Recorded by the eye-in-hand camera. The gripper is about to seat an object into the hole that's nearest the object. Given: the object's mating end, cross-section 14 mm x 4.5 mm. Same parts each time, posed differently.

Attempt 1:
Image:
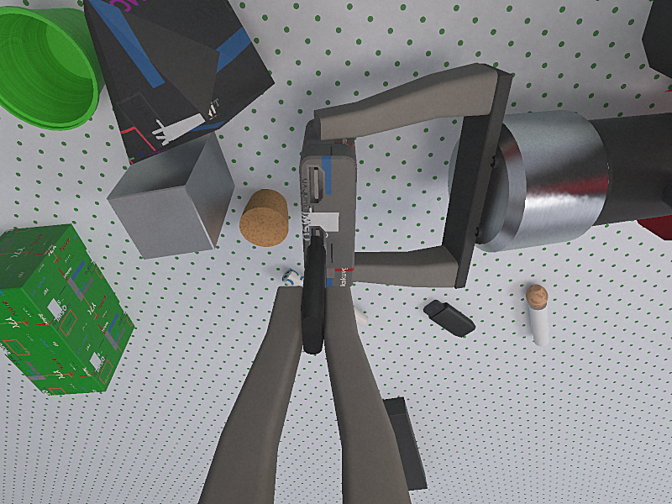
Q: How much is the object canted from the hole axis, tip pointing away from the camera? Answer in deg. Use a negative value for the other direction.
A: 0
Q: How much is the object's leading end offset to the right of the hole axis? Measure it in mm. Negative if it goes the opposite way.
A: 0.0
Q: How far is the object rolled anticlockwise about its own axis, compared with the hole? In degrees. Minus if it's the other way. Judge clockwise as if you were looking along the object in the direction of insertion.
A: 0
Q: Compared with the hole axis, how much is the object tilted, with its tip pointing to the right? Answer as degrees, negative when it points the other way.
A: 0
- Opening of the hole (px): [317, 243]

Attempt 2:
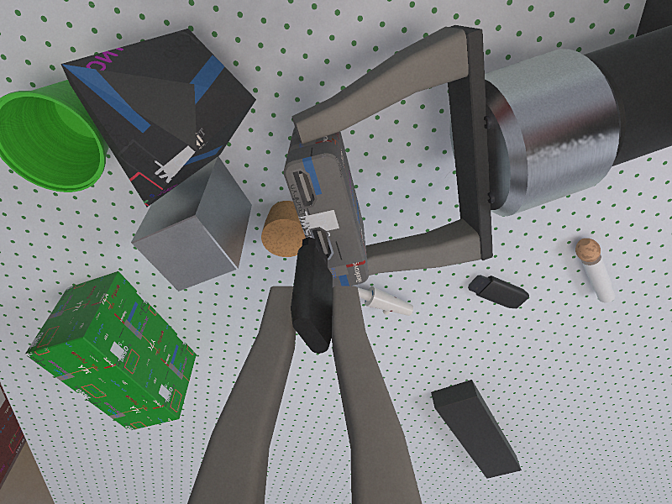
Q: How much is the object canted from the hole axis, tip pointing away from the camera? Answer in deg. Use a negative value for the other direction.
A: 0
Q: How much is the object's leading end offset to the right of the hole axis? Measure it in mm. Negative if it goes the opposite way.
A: -2.2
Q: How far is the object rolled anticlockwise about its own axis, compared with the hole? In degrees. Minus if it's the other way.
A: 12
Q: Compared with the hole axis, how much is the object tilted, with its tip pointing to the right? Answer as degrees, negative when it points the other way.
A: 0
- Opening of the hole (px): [322, 244]

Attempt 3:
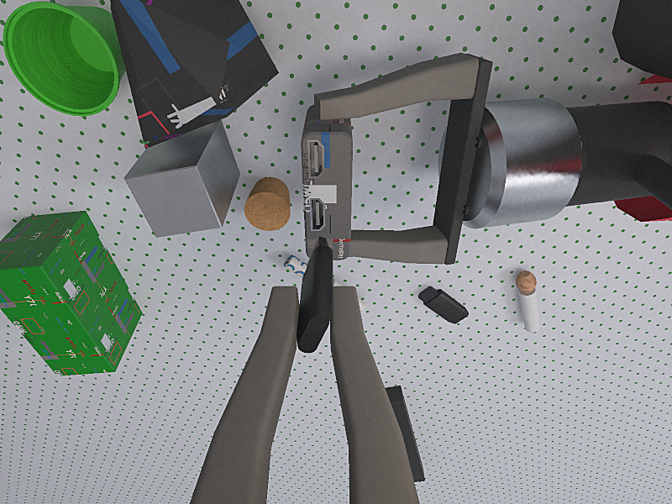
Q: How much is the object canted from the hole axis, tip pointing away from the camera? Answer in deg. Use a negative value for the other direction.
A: 0
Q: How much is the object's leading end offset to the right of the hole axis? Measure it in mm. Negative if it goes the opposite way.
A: 1.3
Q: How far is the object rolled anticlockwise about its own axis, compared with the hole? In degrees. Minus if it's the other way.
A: -22
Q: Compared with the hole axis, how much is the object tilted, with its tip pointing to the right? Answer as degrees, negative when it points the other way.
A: 0
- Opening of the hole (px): [317, 214]

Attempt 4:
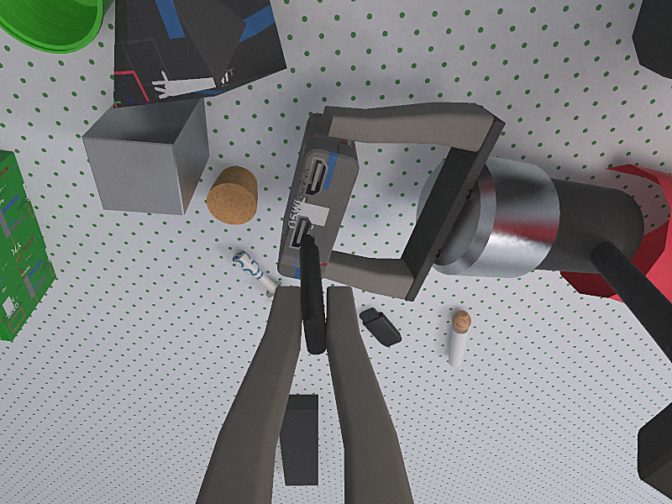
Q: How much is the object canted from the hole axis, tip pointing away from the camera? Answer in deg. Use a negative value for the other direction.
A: -1
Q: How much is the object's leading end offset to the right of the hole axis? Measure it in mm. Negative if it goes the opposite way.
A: 3.6
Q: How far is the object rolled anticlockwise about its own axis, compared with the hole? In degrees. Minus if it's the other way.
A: 19
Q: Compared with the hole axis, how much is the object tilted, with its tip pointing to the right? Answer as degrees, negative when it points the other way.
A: -3
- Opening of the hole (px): [301, 233]

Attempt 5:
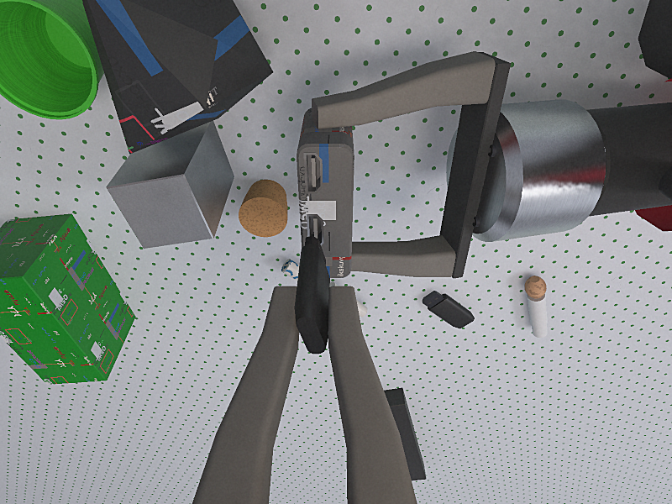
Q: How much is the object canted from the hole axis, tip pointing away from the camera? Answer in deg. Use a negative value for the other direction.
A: 1
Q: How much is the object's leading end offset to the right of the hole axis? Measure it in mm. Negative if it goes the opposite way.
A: 1.0
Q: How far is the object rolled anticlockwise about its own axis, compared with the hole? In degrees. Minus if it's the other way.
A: 15
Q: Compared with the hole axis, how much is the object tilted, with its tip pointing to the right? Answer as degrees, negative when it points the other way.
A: 0
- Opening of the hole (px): [315, 231]
